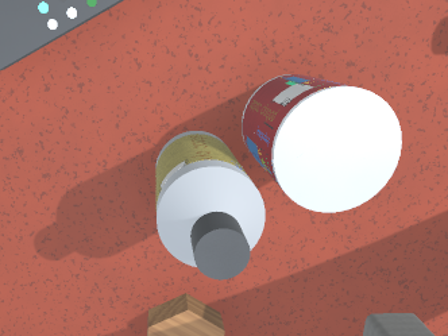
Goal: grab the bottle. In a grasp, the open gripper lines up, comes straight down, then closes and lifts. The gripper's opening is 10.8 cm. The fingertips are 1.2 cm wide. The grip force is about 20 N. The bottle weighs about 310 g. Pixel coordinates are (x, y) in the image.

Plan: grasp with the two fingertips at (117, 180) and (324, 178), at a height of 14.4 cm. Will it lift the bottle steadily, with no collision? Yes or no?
No
